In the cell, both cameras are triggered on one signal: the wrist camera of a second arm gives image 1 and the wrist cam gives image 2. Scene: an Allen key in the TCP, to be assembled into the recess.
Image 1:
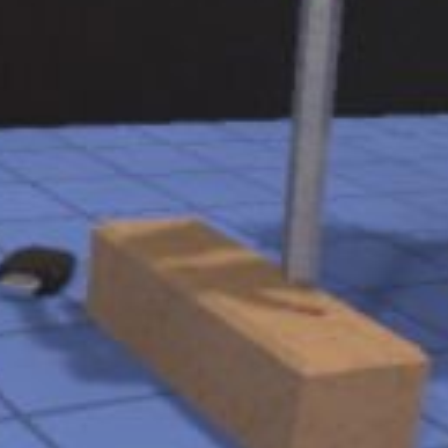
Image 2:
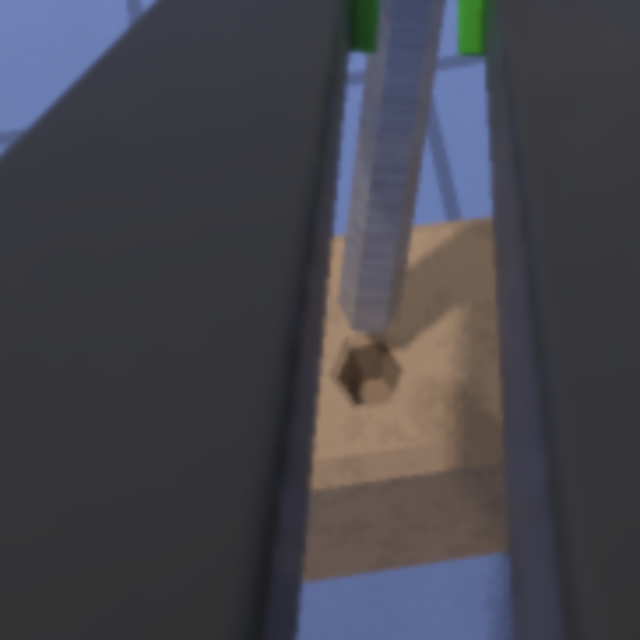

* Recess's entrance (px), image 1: (308, 308)
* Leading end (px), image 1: (298, 277)
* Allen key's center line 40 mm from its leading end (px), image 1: (319, 28)
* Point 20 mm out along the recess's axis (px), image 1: (326, 192)
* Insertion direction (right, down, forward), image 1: [-0.08, 0.93, 0.37]
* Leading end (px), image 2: (368, 307)
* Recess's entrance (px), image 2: (370, 369)
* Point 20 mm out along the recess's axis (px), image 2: (373, 252)
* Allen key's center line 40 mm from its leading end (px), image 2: (405, 34)
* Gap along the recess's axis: 5.6 mm
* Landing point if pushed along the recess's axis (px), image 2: (368, 338)
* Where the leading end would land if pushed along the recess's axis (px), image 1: (293, 309)
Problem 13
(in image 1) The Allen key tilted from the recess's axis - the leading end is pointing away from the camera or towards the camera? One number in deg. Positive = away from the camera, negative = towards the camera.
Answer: -2.2
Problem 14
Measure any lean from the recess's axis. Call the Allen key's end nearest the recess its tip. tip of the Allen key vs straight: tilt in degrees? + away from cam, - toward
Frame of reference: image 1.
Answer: -2.2°
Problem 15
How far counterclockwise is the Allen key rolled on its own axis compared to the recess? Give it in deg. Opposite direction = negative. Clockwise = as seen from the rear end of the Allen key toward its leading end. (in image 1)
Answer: -9.1
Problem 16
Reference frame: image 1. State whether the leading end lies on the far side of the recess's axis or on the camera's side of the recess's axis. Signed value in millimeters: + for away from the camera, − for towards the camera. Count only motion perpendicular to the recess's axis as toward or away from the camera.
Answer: -1.7
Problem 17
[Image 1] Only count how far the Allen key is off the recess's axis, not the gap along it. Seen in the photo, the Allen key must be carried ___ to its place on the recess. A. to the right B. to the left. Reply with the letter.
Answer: A
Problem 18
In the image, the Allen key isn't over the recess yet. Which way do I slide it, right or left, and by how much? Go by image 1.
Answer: Right, 2.4 mm
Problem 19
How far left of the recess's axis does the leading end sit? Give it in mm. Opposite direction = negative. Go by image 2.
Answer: +0.3
